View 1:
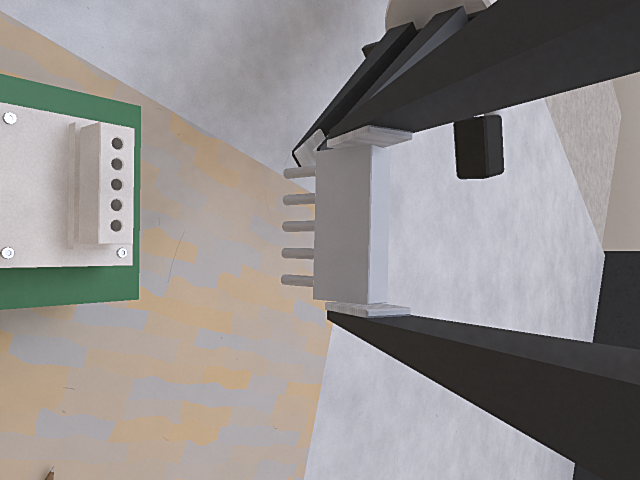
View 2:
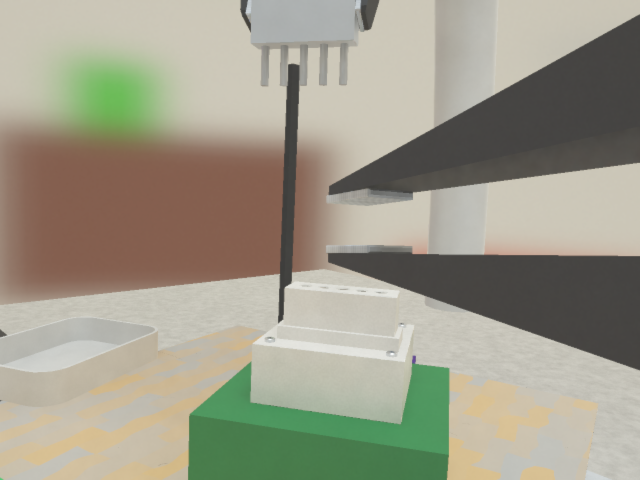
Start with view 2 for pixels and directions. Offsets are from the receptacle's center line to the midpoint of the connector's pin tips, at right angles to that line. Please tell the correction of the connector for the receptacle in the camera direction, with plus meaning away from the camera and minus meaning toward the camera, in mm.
+6 mm

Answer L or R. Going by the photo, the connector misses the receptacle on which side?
L

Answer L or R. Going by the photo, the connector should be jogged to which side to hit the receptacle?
R
